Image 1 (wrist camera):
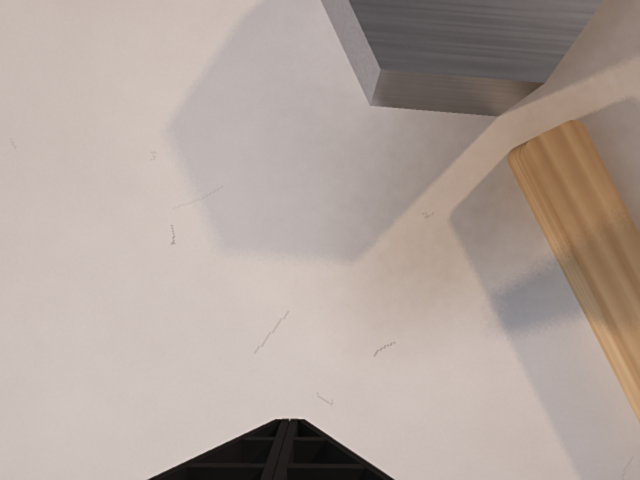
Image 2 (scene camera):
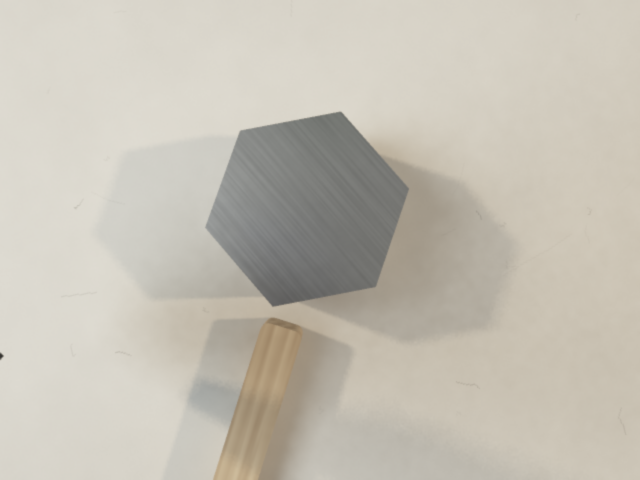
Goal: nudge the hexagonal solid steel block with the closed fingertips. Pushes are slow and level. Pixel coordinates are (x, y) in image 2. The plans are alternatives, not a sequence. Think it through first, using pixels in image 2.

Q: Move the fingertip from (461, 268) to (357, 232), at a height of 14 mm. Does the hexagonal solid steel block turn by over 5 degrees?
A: Center of mass: (308, 213)
The line of the push goes through the center of mass.
That leaves almost no lever to turn it.
Answer: No

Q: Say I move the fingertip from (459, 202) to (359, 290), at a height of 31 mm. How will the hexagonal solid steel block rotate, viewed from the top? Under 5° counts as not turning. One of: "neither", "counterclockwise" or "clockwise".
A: Center of mass: (308, 213)
Looking along the push, its line passes 39 mm left of the center of mass.
Pushing on the left turns it clockwise.
Answer: clockwise
